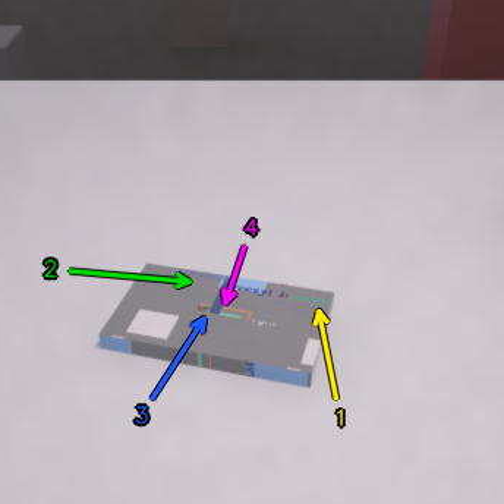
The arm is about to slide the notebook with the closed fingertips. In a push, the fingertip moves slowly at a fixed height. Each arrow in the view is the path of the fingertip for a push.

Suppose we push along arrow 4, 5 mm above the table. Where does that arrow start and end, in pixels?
From (244, 247) to (225, 302)

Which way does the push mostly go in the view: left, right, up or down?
down

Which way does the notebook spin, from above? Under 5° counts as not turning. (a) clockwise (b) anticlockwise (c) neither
c
